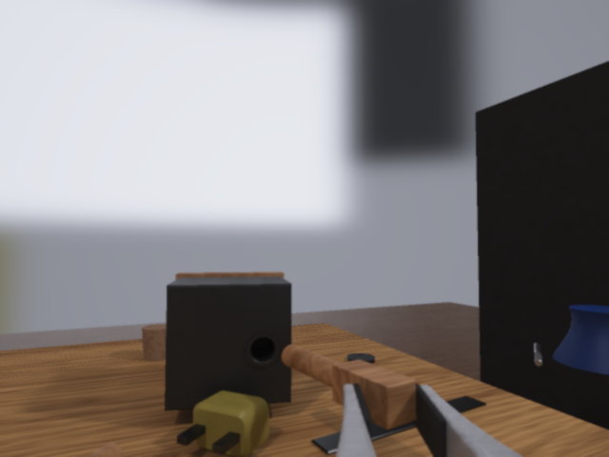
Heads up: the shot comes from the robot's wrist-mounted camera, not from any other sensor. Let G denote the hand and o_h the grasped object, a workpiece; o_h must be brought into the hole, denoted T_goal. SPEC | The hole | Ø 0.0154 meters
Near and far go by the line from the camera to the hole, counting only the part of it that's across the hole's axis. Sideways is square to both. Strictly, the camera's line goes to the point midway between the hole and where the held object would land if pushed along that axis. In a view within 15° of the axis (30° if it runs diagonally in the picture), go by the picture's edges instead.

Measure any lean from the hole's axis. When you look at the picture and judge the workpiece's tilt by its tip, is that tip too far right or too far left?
The tip is too far left.

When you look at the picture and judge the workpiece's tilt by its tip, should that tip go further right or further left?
The tip should go further right.

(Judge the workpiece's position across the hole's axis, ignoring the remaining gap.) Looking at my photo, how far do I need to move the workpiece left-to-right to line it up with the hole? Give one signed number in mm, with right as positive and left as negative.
-14 mm
